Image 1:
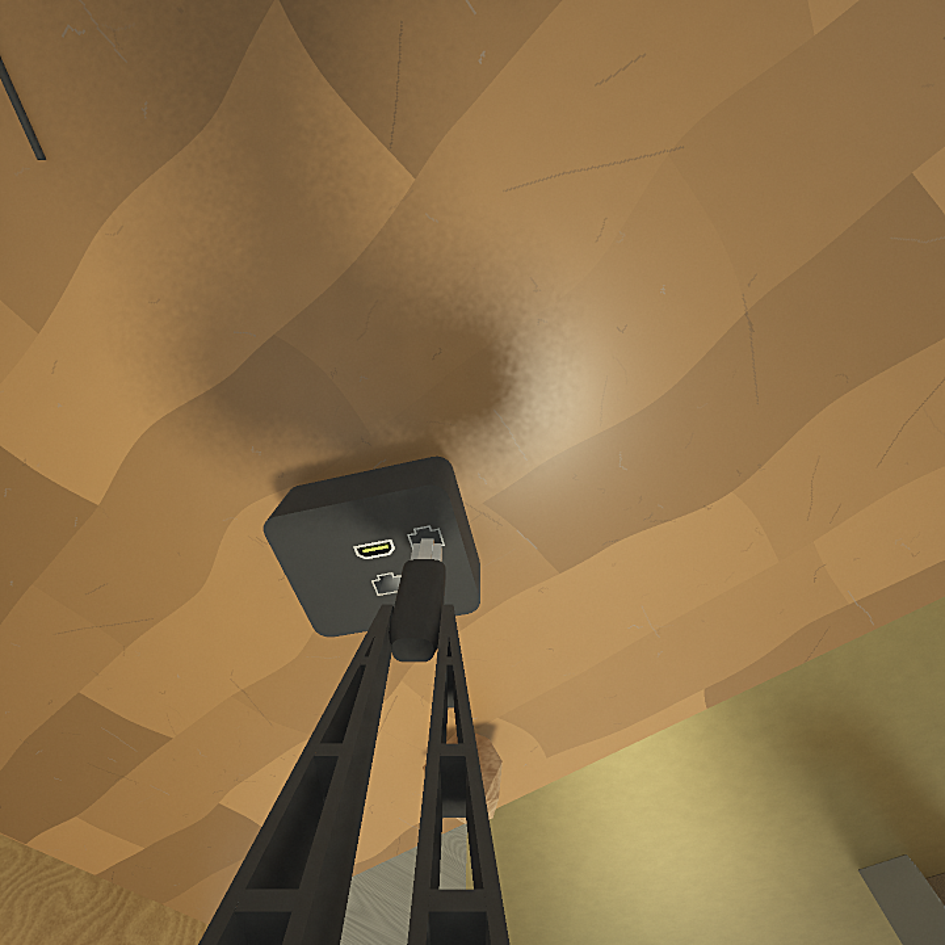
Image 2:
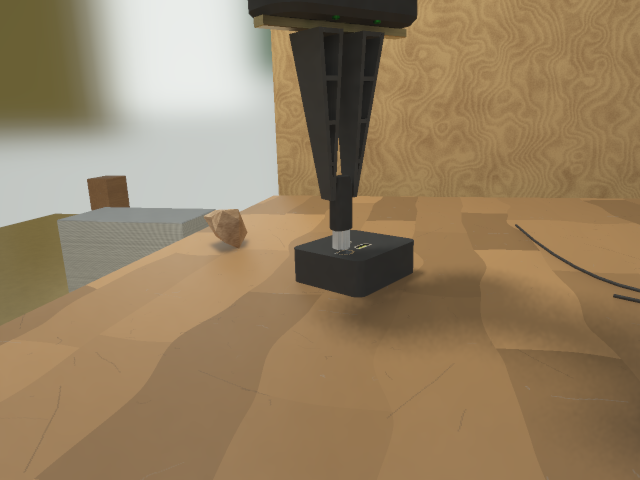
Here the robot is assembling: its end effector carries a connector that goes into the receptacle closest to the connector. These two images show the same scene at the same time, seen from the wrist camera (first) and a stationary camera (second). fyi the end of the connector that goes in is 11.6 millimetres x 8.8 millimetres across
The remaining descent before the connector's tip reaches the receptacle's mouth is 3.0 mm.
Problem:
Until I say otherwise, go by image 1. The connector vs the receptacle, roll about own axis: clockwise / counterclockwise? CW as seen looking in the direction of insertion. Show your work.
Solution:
Across its tip, its midline runs from (414, 549) to (442, 549)
Matched to the receptacle, that would run from (414, 552) to (441, 547)
So it's rolled about 14° clockwise
Final answer: Clockwise
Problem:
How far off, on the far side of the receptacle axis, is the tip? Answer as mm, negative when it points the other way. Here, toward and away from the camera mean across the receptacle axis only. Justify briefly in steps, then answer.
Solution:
Image 1: tip at (428, 549), receptacle at (426, 540)
Image 2: tip at (341, 248), receptacle at (344, 252)
Let g be the gap along the axis, d the offset away from image 1's camera, and s the offset to the right in image 1
s ≈ 1.5 mm
In image 1 it looks 3.8 mm out along the axis: 0.58 g + 0.82 d - 0.01 s = 3.8
In image 2 it looks 3.3 mm out along the axis: 0.96 g + 0.24 d - 0.13 s = 3.3
Solving: g = 3.0 mm, d = 2.5 mm
Final answer: 2.5
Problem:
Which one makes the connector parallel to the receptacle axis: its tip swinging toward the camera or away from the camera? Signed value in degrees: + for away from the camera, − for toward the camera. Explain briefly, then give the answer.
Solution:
If it were straight, the connector would be seen about 36° from end-on
It's seen about 35° from end-on
Its rear end leans 36 - 35 = 1° toward the camera, so its tip points away from the camera
Final answer: -1
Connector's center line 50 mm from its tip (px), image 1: (414, 639)
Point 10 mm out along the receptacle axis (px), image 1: (423, 554)
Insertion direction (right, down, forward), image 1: [0.02, -0.44, 0.90]
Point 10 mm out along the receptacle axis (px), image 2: (344, 239)
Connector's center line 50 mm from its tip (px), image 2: (340, 182)
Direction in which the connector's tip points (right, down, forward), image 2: [0.02, 0.96, 0.27]
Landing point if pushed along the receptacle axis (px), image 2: (341, 251)
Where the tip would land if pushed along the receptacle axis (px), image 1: (428, 545)
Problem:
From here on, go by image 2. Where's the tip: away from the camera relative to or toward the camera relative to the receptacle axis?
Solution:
Away
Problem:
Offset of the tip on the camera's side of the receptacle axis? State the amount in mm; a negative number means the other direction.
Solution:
-1.6
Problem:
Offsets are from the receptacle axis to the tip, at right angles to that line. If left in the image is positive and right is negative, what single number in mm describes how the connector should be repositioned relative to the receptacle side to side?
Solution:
-2.5 mm
